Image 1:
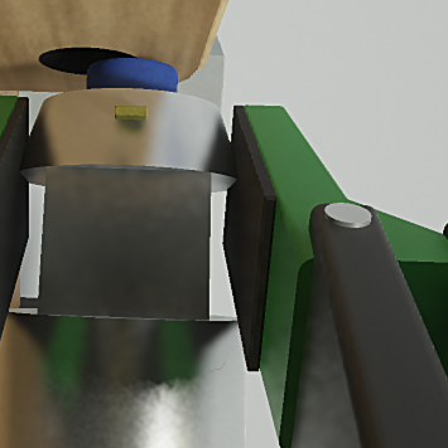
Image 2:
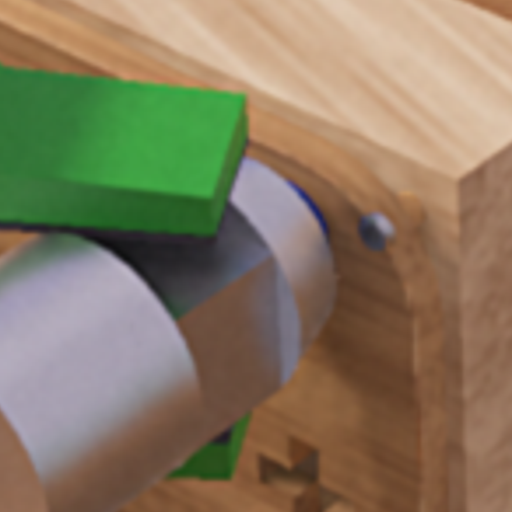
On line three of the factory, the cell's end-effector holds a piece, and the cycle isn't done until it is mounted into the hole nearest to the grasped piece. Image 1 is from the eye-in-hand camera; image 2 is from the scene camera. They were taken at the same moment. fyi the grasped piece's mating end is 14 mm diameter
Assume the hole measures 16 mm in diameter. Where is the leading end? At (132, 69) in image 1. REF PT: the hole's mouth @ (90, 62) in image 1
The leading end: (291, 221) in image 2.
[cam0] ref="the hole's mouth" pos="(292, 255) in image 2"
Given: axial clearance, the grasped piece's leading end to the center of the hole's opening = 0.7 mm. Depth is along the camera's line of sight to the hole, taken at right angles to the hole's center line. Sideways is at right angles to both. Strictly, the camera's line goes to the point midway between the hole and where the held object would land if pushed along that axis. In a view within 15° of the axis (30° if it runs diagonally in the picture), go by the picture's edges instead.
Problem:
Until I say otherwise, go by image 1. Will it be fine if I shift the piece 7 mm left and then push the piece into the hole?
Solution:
Yes. It's already straight, so go ahead.
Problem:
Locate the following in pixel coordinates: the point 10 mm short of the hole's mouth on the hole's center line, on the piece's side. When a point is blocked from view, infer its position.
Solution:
(87, 125)
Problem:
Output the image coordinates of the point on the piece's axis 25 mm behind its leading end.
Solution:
(126, 232)
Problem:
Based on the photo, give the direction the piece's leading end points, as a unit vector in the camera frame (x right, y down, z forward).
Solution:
[0.04, -0.97, 0.23]
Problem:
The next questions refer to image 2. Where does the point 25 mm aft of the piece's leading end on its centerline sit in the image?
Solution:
(163, 310)
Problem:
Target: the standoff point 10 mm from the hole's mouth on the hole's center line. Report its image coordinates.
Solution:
(242, 290)
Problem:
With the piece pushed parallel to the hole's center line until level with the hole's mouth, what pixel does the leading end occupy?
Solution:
(295, 219)
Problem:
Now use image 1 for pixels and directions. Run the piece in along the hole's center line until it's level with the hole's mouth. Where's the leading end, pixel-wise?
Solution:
(132, 65)
